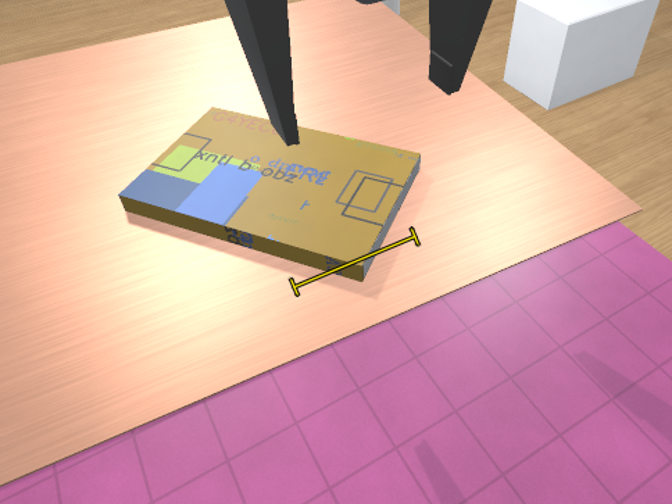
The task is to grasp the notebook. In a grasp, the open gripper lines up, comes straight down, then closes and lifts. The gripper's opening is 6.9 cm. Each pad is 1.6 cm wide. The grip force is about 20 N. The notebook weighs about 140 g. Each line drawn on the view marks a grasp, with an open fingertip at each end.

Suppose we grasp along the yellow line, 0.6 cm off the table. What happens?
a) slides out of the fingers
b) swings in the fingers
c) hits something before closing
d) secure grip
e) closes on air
a
